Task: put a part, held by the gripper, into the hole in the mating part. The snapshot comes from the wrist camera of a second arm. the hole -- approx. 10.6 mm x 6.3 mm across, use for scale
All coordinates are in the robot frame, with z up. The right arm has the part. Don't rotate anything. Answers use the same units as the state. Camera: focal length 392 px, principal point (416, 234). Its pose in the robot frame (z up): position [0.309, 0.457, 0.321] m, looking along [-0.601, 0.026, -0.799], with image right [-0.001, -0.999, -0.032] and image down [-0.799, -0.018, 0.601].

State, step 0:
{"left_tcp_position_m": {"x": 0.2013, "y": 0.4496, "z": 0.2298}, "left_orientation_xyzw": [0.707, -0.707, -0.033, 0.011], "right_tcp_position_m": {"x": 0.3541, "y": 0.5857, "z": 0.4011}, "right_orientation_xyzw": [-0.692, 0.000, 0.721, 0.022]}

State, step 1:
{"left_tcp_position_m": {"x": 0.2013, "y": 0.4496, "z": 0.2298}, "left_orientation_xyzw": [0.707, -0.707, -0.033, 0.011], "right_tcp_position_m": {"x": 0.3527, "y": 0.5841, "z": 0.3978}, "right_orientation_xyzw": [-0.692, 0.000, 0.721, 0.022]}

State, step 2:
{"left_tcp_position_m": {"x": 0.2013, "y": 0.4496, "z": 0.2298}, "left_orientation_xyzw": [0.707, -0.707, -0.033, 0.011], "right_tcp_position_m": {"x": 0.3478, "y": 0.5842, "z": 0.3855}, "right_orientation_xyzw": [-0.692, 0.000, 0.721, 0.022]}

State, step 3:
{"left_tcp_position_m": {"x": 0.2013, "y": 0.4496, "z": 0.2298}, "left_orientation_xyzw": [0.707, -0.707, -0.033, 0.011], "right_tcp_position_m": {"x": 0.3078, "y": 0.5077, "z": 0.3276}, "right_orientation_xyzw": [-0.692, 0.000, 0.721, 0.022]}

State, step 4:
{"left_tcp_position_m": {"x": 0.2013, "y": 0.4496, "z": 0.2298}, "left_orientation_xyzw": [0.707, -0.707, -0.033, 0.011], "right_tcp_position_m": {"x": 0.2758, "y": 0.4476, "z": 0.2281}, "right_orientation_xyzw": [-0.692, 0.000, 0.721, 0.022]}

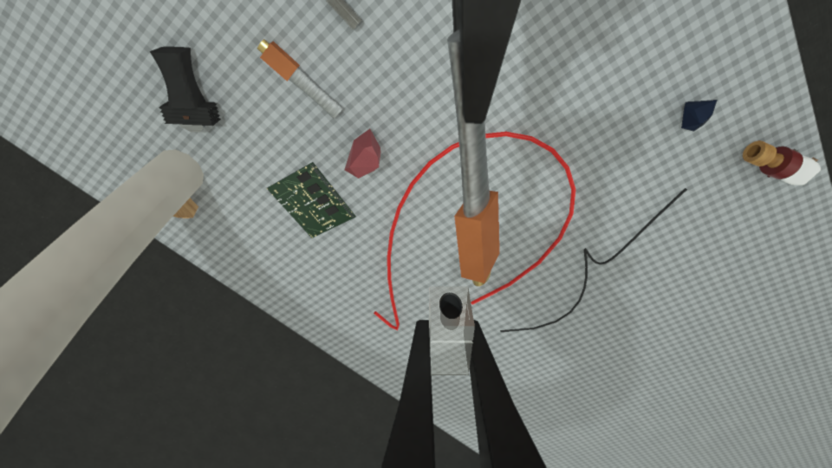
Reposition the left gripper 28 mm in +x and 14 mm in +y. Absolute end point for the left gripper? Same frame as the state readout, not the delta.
{"x": 0.2293, "y": 0.4636, "z": 0.2298}
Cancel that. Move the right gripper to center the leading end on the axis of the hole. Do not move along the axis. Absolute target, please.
{"x": 0.2763, "y": 0.4582, "z": 0.2398}
